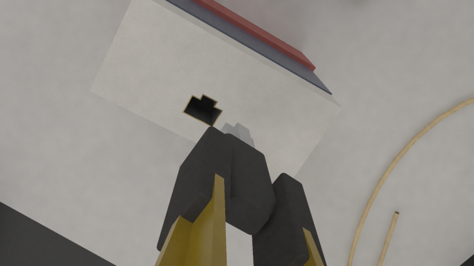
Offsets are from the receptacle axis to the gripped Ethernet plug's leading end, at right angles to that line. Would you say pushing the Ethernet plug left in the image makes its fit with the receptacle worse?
No
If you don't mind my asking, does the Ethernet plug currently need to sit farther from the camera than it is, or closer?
closer
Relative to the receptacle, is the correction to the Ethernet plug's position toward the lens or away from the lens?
Toward the lens
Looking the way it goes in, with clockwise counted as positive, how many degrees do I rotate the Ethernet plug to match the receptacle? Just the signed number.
-5
